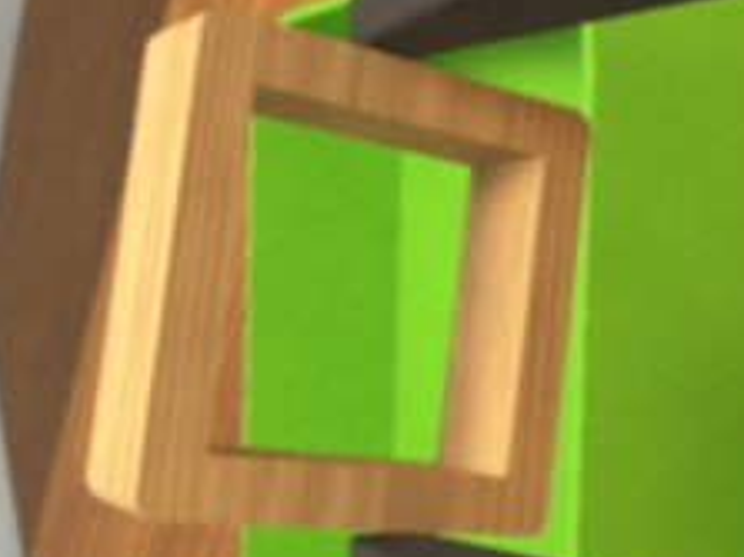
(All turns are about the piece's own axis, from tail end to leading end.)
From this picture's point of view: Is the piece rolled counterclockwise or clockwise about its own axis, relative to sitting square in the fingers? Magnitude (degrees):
8° clockwise
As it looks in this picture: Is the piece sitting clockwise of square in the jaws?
Yes
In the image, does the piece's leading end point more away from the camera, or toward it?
Away
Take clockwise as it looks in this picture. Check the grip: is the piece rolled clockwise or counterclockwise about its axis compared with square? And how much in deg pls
8° clockwise
